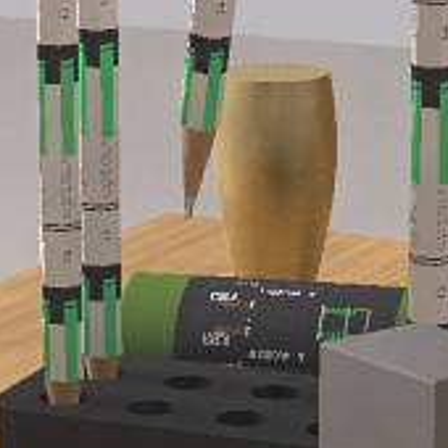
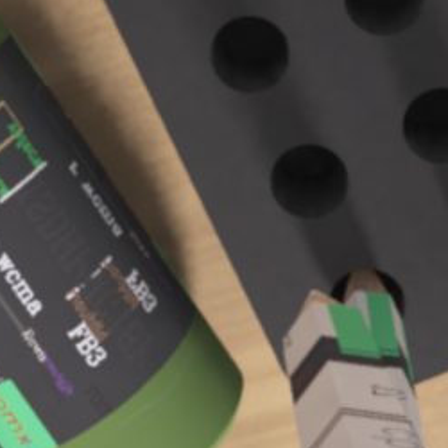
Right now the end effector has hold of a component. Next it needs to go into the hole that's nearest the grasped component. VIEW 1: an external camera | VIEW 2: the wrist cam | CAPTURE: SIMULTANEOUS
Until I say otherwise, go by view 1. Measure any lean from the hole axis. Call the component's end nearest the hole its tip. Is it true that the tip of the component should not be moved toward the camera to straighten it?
No
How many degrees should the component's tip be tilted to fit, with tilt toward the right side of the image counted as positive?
6.6°
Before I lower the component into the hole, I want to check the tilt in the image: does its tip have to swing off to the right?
Yes
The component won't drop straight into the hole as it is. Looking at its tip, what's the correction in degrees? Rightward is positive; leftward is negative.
+6.6°
